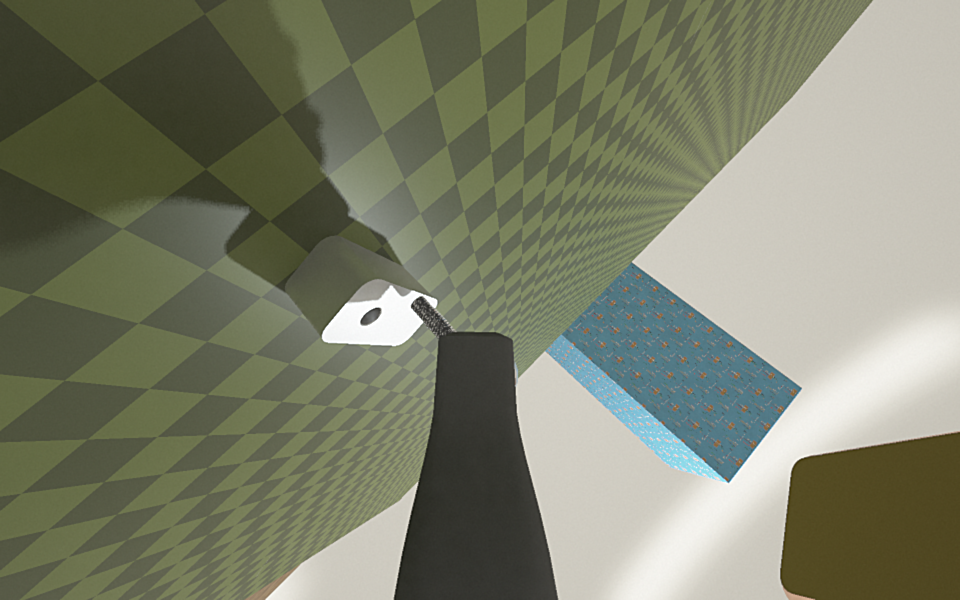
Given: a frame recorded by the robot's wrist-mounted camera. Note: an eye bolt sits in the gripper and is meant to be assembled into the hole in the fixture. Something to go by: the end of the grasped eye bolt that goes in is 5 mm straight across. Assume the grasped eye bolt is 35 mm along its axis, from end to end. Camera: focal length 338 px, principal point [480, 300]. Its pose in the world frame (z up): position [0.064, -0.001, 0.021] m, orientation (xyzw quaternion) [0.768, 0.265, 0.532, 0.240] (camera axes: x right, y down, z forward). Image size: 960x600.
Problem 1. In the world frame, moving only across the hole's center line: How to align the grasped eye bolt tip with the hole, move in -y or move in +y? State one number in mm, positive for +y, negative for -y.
-9.1
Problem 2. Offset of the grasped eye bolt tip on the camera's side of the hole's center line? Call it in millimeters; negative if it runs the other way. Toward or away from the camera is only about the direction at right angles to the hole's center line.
-4.8
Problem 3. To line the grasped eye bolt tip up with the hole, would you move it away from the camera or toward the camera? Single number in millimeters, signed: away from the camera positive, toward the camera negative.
-4.8
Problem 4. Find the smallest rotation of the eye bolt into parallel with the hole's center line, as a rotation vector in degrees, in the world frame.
[-3, -3, 0]
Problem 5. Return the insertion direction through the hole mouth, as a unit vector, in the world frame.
[0.00, 0.00, -1.00]
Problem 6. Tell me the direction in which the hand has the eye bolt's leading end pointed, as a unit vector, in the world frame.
[-0.06, 0.05, -1.00]
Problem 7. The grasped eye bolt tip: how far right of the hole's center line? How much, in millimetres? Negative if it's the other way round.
11.0
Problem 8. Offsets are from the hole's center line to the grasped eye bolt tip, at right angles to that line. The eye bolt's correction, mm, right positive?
-11.0 mm
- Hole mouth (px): [371, 316]
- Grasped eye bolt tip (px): [416, 301]
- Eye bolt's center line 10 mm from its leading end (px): [441, 328]
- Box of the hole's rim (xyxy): [360, 307, 381, 325]
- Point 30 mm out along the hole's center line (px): [451, 407]
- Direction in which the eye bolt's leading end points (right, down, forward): [-0.67, -0.69, 0.26]
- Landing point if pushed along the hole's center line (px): [410, 294]
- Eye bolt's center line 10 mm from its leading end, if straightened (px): [441, 327]
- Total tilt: 4.2°
